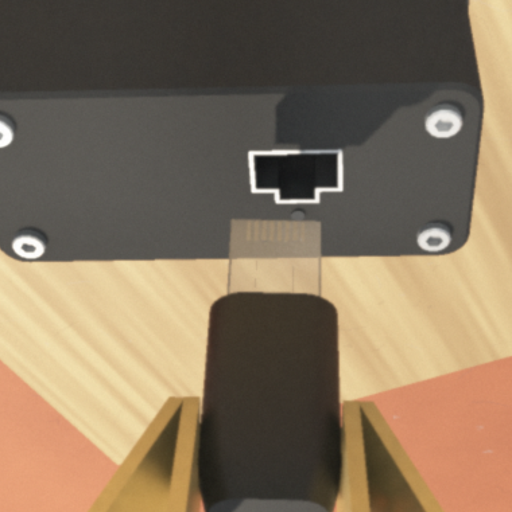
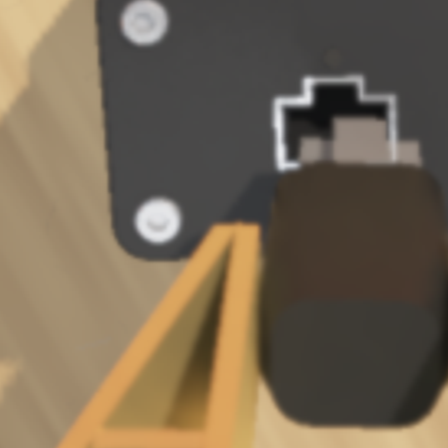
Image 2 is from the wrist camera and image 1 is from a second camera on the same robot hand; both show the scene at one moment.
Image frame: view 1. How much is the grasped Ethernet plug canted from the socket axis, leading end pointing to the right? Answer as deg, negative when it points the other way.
0

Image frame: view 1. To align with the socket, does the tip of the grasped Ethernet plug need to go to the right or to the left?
right

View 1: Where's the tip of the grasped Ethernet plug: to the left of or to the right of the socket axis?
left

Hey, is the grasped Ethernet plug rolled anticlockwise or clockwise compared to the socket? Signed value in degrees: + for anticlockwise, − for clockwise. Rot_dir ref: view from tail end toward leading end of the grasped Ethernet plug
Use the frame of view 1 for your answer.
-3

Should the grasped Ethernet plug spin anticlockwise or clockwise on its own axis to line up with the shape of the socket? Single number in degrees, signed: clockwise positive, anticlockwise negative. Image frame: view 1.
-3

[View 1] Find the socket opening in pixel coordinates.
(296, 171)

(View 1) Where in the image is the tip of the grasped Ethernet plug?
(275, 236)

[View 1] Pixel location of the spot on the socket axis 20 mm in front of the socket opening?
(295, 278)

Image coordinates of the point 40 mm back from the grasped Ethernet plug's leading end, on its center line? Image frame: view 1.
(268, 504)

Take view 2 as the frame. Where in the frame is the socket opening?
(336, 131)

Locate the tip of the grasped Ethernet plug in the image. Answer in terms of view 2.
(359, 170)

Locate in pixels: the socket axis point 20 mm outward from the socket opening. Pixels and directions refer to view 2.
(331, 197)

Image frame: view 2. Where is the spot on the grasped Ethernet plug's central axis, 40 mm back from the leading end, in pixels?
(355, 349)

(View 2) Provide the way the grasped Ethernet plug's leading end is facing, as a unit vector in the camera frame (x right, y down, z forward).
[0.00, -0.23, 0.97]

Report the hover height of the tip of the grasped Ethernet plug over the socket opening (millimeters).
12.6 mm

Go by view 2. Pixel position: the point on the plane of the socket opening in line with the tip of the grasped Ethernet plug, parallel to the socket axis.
(360, 131)

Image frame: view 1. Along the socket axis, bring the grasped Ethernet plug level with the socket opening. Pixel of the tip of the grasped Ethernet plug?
(277, 171)

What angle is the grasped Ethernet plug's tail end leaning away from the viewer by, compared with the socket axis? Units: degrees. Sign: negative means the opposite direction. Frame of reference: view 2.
0
